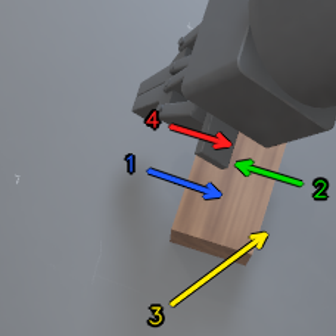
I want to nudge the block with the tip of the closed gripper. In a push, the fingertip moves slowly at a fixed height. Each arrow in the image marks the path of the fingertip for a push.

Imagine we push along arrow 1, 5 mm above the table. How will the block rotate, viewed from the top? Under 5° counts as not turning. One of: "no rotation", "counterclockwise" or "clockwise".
no rotation
